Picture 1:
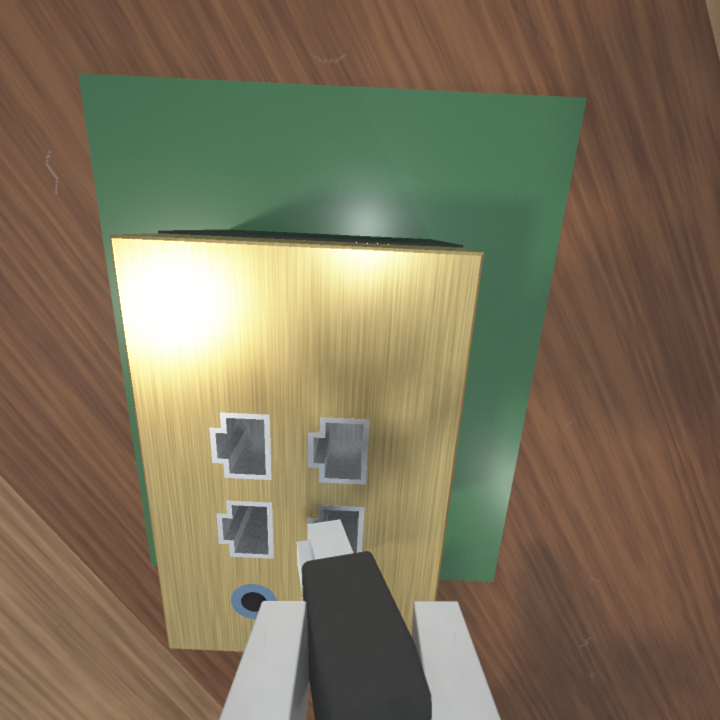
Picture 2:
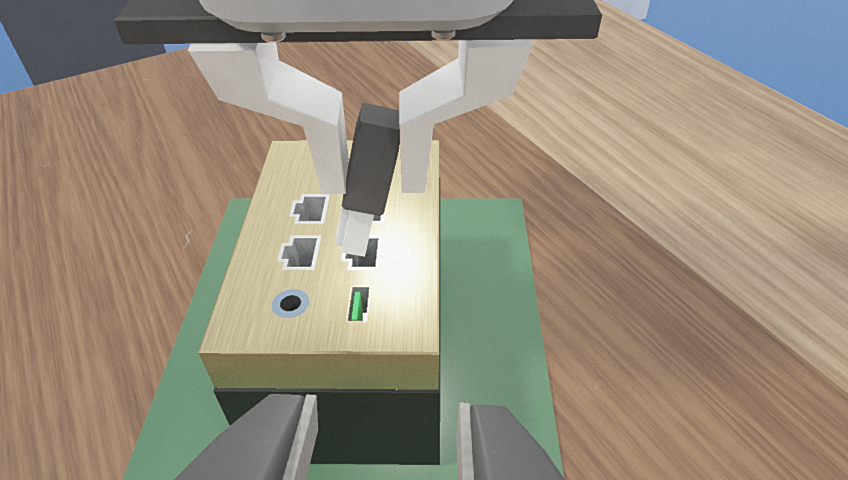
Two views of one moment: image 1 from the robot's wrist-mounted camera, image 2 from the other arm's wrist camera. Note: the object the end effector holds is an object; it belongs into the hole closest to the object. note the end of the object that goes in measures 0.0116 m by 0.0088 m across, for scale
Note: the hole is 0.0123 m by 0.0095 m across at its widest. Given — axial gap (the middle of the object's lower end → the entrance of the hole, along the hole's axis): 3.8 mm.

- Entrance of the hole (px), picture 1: (340, 534)
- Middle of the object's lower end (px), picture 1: (324, 548)
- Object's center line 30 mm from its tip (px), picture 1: (360, 677)
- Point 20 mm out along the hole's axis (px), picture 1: (333, 624)
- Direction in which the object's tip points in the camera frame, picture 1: [-0.24, -0.10, 0.97]
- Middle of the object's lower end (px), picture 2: (354, 244)
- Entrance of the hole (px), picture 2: (365, 252)
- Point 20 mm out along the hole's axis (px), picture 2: (359, 201)
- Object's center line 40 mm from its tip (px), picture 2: (381, 116)
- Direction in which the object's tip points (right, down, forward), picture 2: [-0.23, 0.83, 0.50]
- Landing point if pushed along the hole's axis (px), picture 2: (355, 253)
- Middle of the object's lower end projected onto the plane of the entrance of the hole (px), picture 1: (326, 535)

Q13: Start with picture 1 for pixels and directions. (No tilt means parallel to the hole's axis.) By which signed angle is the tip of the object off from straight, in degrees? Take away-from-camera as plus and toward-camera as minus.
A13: +14°

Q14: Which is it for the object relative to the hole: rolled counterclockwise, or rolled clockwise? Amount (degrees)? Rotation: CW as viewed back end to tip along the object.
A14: Counterclockwise, 3 degrees

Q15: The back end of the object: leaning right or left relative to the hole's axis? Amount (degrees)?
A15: Right, 13 degrees

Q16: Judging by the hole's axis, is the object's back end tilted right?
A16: Yes

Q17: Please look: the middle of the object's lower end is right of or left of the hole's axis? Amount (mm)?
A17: Left, 2.9 mm

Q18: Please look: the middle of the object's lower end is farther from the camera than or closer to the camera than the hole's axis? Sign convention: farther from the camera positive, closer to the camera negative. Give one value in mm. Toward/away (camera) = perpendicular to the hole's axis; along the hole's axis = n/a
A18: 0.5

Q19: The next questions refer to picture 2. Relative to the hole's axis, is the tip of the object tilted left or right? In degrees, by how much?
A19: Left, 16 degrees
